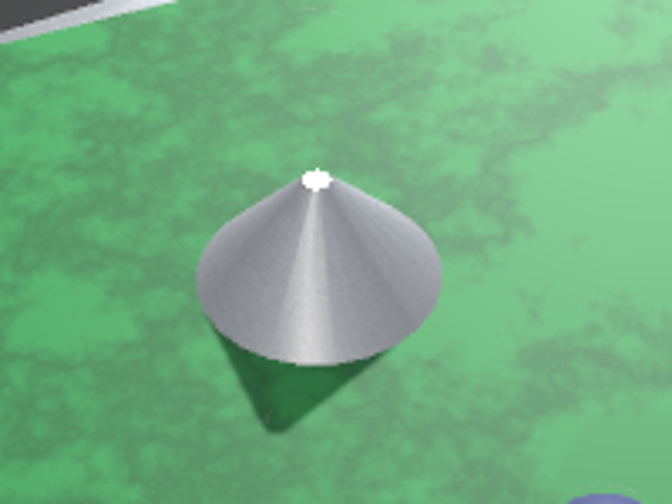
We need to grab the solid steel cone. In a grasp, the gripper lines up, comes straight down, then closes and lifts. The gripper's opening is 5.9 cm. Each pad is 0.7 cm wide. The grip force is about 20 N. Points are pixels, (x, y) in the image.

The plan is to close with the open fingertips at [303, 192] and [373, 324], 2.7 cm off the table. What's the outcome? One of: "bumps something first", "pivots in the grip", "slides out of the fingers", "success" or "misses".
bumps something first
